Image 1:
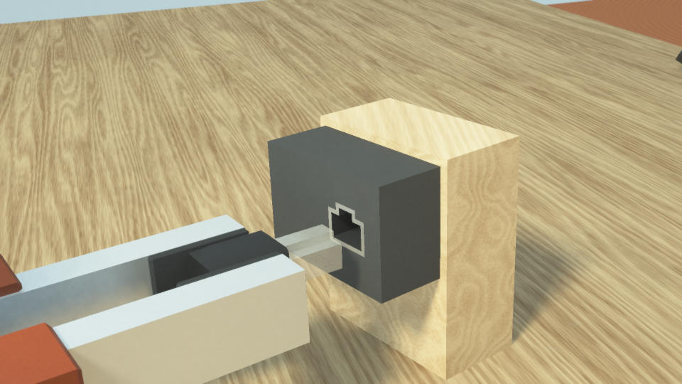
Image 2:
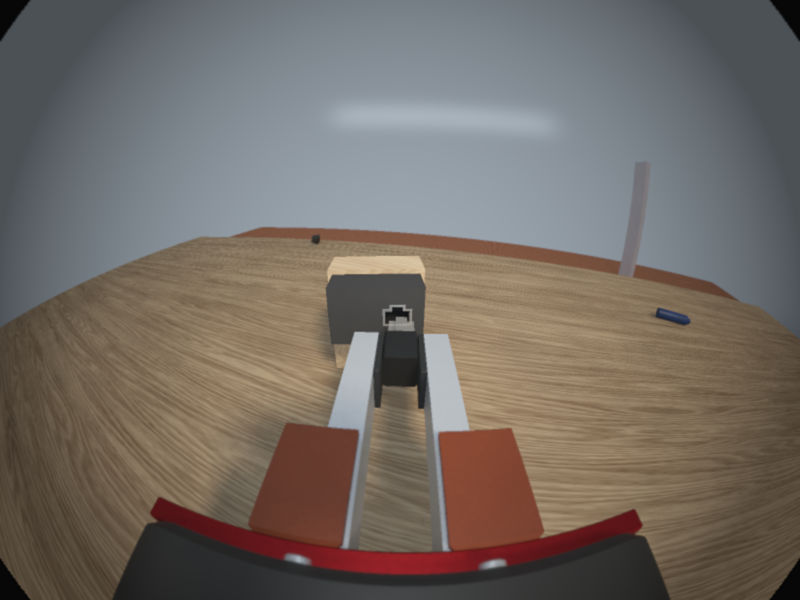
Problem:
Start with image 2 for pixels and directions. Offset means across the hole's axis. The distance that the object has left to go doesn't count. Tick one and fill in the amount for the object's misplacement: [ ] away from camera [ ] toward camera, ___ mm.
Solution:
Away from camera, 2.0 mm

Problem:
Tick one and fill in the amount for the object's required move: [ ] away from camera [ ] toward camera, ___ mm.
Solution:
Toward camera, 2.0 mm

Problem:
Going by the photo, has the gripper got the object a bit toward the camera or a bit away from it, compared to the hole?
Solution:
A bit away from the camera, 2.0 mm.

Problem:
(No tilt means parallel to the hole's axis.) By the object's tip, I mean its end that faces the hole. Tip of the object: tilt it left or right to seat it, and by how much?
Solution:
Left by 4.4°

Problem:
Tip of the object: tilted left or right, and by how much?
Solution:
Right by 4.4°

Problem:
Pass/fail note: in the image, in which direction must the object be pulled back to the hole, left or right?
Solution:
Left
